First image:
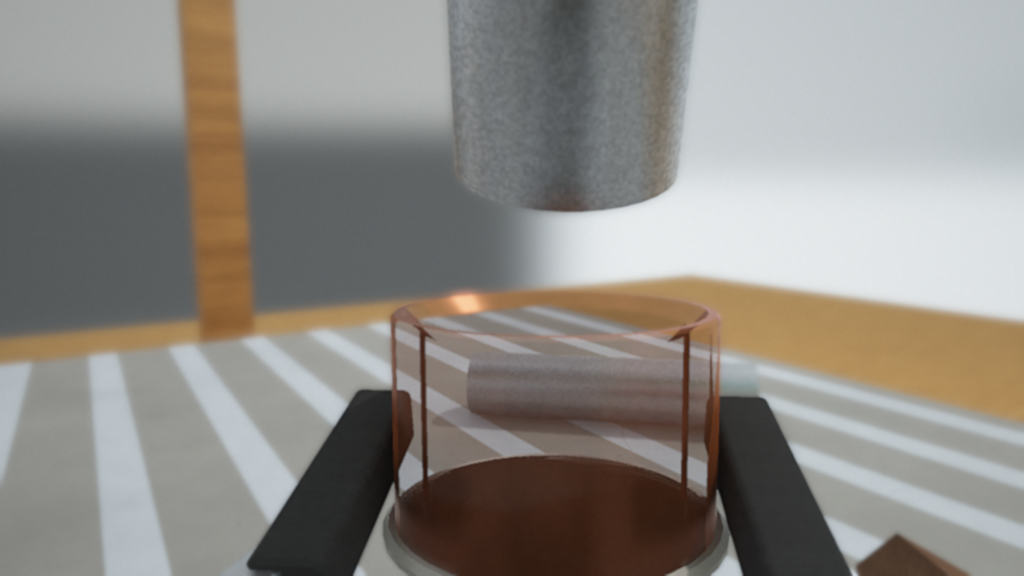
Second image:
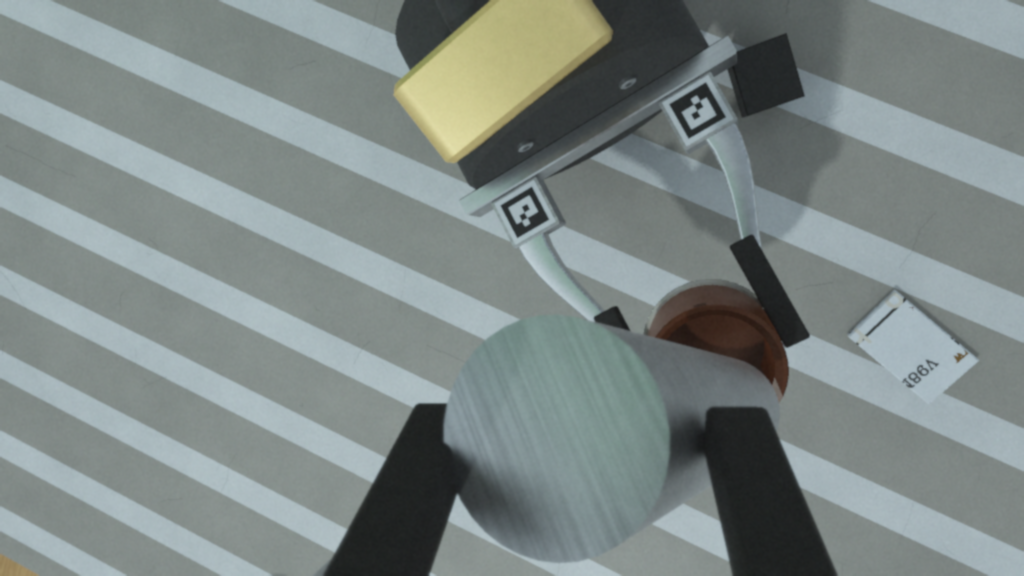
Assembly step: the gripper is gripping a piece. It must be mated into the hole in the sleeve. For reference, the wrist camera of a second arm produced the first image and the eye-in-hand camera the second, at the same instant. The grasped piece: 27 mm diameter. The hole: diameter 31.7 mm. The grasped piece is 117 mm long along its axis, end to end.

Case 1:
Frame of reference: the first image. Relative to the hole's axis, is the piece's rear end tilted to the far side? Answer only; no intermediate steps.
no

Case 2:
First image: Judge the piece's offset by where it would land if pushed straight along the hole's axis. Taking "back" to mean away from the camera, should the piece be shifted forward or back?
forward

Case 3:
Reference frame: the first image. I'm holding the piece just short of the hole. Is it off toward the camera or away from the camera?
It's off away from the camera.

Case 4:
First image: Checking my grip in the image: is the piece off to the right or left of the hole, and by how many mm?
Right, 1.5 mm

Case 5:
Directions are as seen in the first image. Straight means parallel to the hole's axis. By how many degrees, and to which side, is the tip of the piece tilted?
2° to the left
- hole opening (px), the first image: (553, 308)
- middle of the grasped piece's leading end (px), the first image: (565, 165)
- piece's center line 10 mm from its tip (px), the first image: (568, 83)
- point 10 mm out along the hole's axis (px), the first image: (553, 224)
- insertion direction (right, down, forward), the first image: [0.01, 0.99, 0.11]
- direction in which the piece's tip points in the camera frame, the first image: [0.01, 0.86, 0.51]
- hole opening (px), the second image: (716, 371)
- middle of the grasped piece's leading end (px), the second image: (723, 410)
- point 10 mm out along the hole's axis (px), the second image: (718, 384)
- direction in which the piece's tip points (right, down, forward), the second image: [0.43, 0.13, 0.89]
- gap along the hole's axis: 17.0 mm
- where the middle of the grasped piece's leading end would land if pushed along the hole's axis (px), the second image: (718, 386)
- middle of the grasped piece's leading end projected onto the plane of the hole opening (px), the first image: (565, 304)
